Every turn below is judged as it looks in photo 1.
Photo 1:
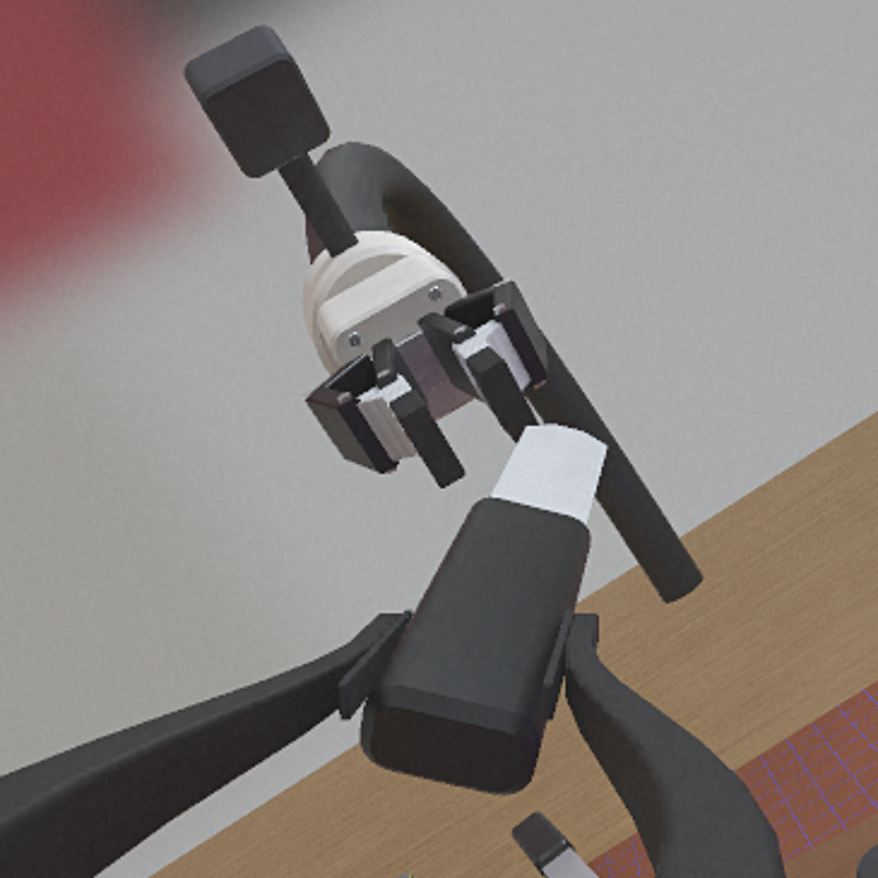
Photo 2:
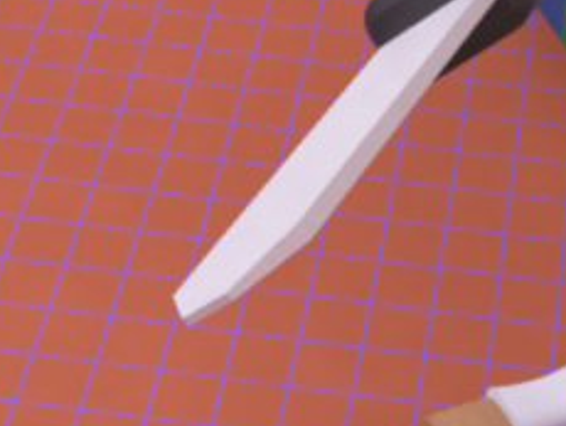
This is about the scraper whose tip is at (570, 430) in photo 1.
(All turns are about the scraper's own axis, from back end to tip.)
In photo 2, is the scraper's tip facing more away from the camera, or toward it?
toward
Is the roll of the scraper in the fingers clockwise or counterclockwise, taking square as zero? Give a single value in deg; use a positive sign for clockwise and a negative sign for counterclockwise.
14
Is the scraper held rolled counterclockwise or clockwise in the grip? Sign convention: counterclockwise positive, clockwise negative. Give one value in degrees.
-14
